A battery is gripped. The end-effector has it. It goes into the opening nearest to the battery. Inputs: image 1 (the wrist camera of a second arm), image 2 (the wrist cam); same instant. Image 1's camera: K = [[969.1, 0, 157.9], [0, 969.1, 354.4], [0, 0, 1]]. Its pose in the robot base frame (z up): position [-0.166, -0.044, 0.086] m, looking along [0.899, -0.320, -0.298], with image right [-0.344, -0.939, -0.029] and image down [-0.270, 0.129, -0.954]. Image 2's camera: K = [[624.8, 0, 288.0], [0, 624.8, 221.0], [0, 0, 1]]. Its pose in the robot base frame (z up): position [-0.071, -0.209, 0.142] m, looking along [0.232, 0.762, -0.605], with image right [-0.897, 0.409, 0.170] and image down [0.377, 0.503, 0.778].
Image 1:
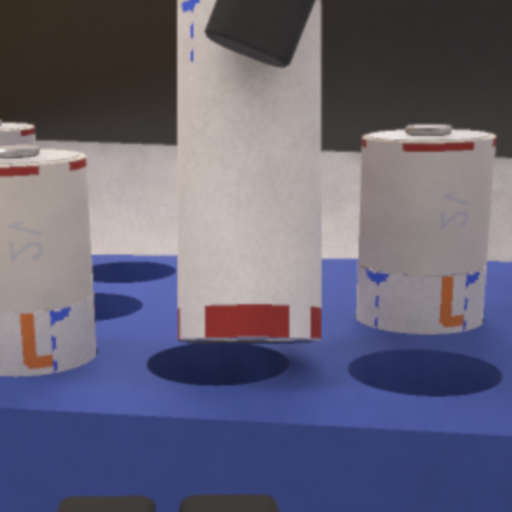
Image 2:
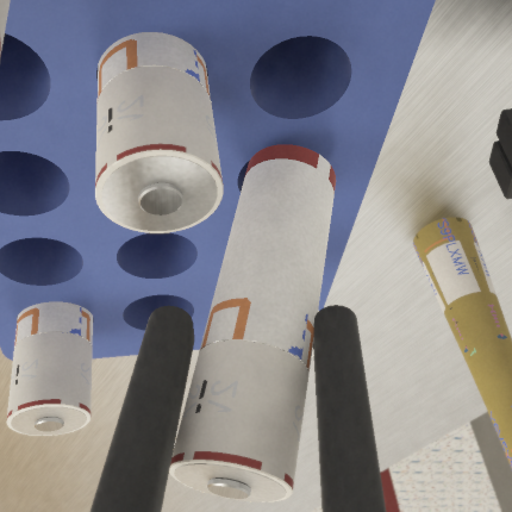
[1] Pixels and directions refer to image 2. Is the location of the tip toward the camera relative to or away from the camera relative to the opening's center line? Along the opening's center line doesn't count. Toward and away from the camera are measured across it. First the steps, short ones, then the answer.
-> Image 2: tip at [291, 175], opening at [281, 178]
Image 1: tip at [249, 342], opening at [217, 362]
Let g be the gap along the axis, d the offset away from image 2's camera, and s the offset to the right in image 2
s ≈ 2.6 mm
In image 2 it looks -0.1 mm out along the axis: 0.75 g + 0.66 d - 0.01 s = -0.1
In image 1 it looks 4.6 mm across the axis (right is positive): -0.99 d + 0.13 s = 4.6
Solving: g = 3.7 mm, d = -4.3 mm
Answer: toward
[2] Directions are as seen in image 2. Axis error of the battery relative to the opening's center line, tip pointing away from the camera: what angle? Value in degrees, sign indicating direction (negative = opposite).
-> +3
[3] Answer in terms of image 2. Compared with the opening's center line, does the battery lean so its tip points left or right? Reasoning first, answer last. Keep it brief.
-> Tip at [291, 175]
50 mm back along its center line: [252, 372]
If it were straight, that would be at [338, 372]
The difference has a component of 83.8 px left
At about 5.38 px/mm, that's 83.8 / 5.38 = 15.6 mm
Its back end leans asin(15.6 / 50) = 18° that way, so its tip points right
Answer: right
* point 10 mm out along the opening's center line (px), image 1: [216, 297]
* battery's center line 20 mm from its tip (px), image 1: [248, 206]
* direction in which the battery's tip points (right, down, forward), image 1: [0.00, 1.00, -0.02]
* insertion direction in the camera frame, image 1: [0.03, 0.95, 0.30]
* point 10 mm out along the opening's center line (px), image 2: [288, 209]
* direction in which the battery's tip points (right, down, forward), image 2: [0.15, -0.78, 0.61]
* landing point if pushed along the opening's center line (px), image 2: [288, 164]
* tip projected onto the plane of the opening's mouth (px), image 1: [249, 366]
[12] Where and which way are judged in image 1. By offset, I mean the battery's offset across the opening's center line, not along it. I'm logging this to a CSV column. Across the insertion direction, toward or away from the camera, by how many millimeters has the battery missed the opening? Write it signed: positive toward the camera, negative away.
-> 1.9
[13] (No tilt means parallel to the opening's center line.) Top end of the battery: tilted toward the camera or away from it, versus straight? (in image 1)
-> Away
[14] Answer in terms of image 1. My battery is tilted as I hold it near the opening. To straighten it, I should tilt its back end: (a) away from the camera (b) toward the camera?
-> b
